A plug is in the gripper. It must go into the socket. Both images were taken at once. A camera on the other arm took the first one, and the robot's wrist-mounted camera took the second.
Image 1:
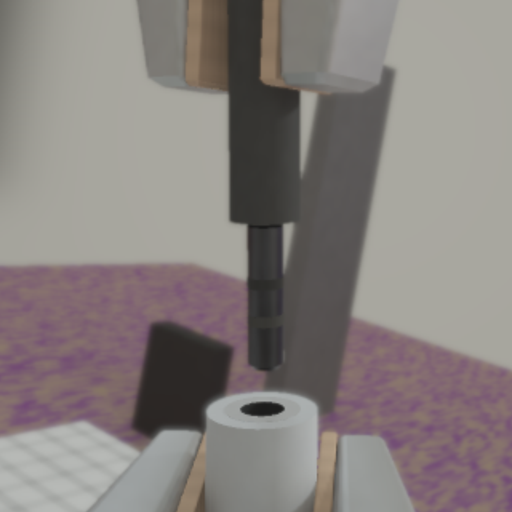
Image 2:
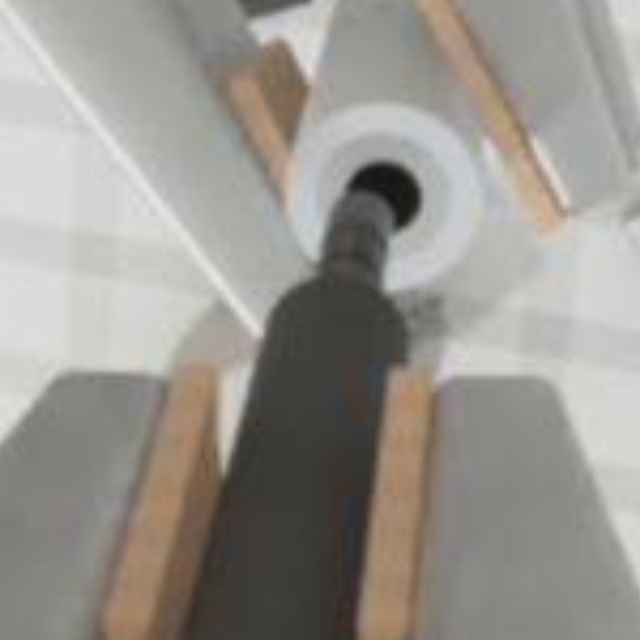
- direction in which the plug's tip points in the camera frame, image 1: [0.00, 1.00, 0.02]
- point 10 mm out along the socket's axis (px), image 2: (368, 285)
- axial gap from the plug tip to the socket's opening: 4 mm
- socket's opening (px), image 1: (262, 409)
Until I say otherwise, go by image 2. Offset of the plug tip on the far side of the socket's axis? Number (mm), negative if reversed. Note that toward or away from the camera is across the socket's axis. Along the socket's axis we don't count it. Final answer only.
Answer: -1
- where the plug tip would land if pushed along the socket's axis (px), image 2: (367, 184)
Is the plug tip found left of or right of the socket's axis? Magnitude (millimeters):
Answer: 1 mm left
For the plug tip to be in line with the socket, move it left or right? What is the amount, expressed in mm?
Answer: 1 mm right
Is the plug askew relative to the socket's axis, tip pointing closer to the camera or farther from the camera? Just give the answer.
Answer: farther
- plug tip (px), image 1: (266, 367)
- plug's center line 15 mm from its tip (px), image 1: (265, 209)
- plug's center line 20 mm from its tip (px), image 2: (322, 411)
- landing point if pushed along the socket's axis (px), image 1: (265, 413)
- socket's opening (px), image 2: (383, 197)
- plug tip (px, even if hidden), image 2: (360, 219)
